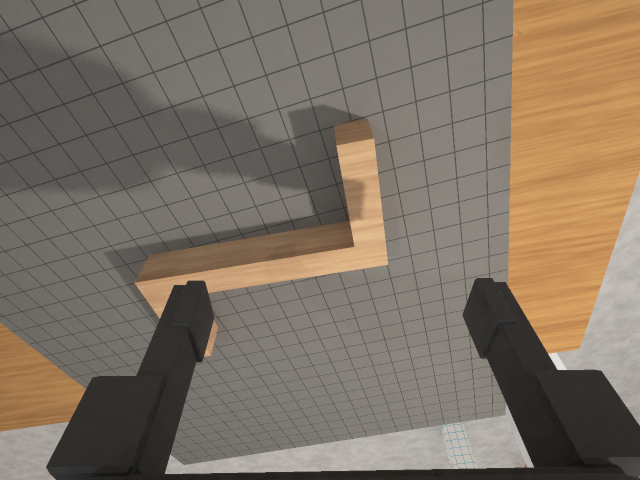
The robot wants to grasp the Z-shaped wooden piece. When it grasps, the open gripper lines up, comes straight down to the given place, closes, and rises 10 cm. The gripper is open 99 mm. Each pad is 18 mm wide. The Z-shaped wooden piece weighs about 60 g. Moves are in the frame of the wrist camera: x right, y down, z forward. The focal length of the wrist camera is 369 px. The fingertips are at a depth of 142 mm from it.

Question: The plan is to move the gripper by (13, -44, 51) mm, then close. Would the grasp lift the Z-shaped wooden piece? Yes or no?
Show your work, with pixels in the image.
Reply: Open fingertips: (265, 199) and (453, 198)
Their height above the table: 8 mm
Way in: clear.
The fingers overlap it by 15 mm from their tips.
Width at the pads: 19 mm
Once gripped, the pads press on it head-on.
Weight: about 60 g
Center of mass: (262, 259), 68 mm horizontally from the middle of where it's gripped
The pads can hold that.
Answer: Yes

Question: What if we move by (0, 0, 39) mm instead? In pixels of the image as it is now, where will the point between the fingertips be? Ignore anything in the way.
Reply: (335, 285)

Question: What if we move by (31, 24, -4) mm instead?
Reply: (424, 365)

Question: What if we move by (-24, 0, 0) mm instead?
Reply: (278, 298)

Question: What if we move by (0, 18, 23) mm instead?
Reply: (337, 331)

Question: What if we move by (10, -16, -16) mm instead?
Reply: (371, 258)

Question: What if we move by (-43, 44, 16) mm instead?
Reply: (236, 394)

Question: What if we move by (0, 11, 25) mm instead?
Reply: (336, 314)
